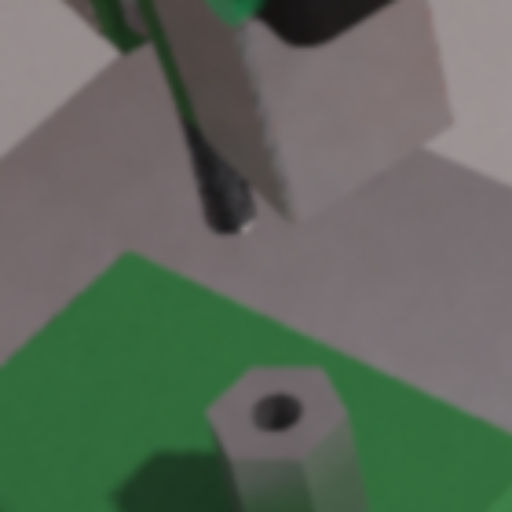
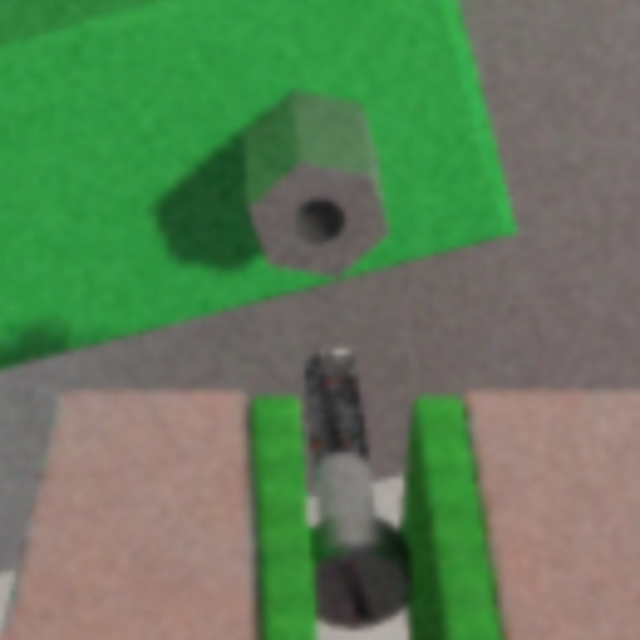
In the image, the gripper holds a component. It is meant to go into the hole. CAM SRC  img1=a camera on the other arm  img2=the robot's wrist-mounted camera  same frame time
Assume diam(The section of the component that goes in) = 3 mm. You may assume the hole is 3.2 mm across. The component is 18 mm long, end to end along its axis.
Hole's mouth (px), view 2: (319,221)
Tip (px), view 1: (231,219)
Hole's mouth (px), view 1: (276,412)
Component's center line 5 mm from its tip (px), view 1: (214,153)
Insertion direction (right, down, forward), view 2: [0.00, -0.58, 0.82]
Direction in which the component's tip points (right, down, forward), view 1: [0.08, 0.61, 0.78]
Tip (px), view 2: (330,368)
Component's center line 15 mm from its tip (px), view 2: (351,551)
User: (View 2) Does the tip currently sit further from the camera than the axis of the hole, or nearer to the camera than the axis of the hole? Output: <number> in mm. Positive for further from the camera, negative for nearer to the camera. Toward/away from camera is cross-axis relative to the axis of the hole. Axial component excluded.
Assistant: -0.5
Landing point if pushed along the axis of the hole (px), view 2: (313,215)
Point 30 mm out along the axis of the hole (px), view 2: (358,551)
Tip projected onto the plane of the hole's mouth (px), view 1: (278,406)
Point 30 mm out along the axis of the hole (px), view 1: (177,24)
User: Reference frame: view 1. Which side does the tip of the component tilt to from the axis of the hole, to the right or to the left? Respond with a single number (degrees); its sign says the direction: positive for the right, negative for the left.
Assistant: 0
